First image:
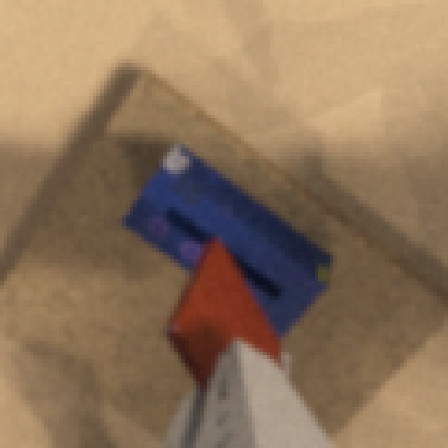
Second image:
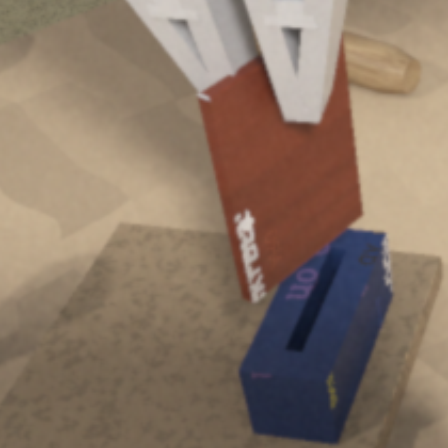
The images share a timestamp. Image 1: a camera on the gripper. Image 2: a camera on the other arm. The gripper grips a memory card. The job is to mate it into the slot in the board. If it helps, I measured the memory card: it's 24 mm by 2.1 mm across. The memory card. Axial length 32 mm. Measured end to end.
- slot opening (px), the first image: [223, 254]
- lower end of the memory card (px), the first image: [249, 300]
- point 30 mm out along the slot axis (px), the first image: [190, 331]
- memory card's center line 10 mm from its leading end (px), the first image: [240, 328]
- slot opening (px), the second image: [317, 297]
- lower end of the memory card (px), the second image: [305, 256]
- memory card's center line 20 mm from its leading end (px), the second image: [285, 136]
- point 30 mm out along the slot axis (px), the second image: [290, 131]
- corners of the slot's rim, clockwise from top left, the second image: [330, 247], [346, 249], [302, 352], [284, 350]
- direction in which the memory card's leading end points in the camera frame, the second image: [0.04, 0.68, 0.73]
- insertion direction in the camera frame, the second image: [0.04, 0.68, 0.73]
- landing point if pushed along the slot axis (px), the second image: [317, 326]
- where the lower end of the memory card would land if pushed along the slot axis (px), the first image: [259, 268]
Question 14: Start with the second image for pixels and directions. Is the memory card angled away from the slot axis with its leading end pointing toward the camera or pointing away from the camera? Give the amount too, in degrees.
0°
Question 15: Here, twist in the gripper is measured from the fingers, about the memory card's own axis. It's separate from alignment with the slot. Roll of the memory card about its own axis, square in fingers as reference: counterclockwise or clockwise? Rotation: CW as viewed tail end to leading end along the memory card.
clockwise
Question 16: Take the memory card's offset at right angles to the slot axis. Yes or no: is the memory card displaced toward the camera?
Yes
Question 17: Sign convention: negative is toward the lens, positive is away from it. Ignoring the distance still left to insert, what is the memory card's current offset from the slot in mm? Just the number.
-7
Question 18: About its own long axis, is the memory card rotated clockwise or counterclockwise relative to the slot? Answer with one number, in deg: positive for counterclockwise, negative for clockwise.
-24
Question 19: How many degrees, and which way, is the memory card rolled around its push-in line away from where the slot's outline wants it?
24° clockwise.
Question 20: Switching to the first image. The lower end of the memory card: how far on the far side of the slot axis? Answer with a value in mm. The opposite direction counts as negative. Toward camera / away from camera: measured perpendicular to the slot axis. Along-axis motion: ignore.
0
